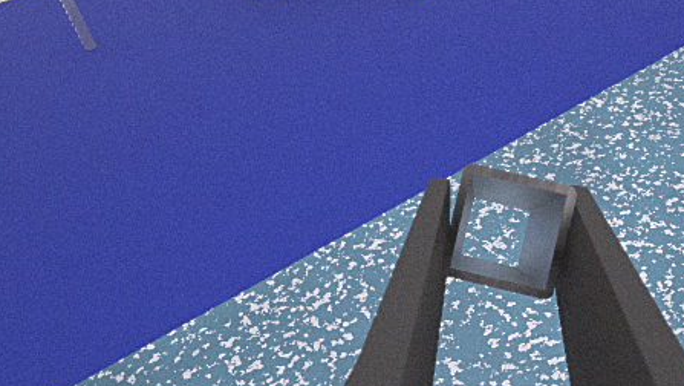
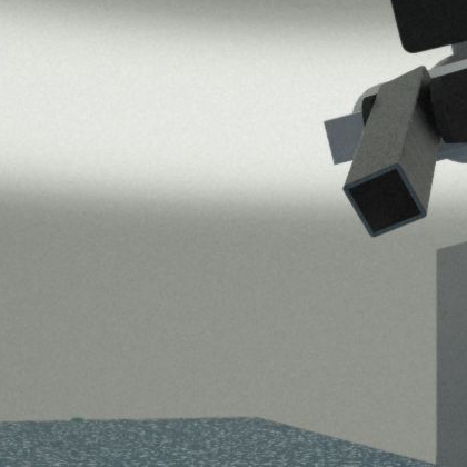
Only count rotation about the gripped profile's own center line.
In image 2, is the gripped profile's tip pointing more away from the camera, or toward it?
toward
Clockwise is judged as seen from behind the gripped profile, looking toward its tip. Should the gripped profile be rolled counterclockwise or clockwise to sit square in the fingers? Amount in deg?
counterclockwise, 10.2 deg
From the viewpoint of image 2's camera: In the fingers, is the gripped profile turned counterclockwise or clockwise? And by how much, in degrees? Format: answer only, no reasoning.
counterclockwise, 10.2 deg
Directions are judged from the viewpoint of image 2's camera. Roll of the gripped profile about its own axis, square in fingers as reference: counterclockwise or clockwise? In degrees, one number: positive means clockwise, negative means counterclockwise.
-10.2
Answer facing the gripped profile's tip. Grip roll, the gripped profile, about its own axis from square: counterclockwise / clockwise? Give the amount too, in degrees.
counterclockwise, 10.2 deg
